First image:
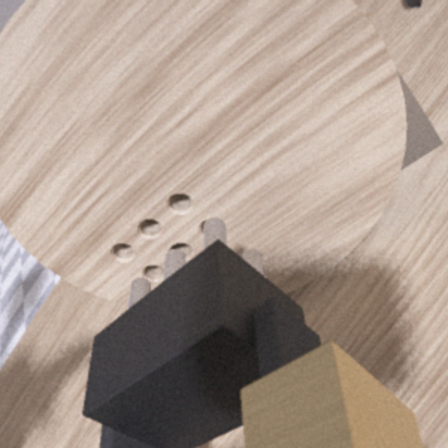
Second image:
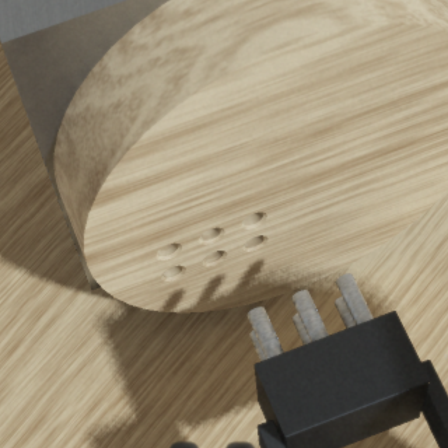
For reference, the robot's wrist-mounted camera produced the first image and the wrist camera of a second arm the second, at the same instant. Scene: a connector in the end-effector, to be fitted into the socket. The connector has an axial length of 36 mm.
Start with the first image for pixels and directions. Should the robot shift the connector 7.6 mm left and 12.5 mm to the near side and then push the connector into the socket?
No. That move goes the wrong way. Move the connector 7.6 mm left and 12.5 mm to the far side. Then push it straight in.
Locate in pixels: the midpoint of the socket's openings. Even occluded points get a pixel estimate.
(165, 241)
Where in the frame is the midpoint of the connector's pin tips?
(194, 270)
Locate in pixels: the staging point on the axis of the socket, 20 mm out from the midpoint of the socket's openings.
(162, 289)
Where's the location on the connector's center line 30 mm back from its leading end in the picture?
(195, 378)
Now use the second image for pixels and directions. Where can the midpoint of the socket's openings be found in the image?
(213, 247)
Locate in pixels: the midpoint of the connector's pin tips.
(300, 305)
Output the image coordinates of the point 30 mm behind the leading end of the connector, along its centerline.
(346, 406)
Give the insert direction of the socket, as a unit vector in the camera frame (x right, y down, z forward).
[-0.35, -0.86, 0.36]
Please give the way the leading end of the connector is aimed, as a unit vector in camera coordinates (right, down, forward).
[-0.35, -0.86, 0.36]
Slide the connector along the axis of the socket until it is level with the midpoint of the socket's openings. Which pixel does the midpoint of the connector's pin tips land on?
(262, 224)
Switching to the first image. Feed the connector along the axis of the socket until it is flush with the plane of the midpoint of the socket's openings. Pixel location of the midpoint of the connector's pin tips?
(194, 206)
